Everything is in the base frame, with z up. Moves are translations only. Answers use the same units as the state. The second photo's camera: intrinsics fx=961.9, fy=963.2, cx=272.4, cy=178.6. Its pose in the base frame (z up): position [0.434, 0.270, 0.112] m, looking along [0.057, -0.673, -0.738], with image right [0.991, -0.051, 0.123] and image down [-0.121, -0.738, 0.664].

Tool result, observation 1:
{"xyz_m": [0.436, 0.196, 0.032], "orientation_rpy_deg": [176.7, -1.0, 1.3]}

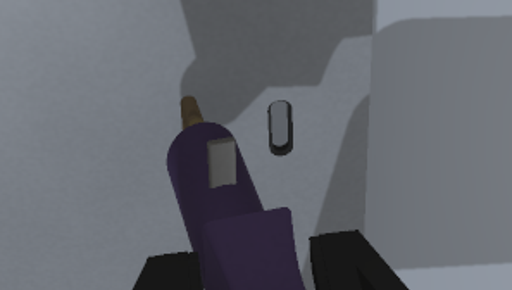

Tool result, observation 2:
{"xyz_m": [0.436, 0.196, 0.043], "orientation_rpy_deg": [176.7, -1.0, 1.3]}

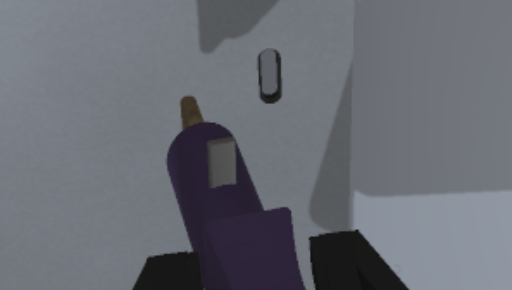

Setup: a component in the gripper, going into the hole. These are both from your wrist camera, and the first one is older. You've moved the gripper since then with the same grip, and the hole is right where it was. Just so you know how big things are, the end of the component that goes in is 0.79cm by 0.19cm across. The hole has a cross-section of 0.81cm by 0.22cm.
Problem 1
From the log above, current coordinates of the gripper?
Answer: [0.436, 0.196, 0.043]

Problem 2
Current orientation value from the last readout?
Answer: [176.7, -1.0, 1.3]
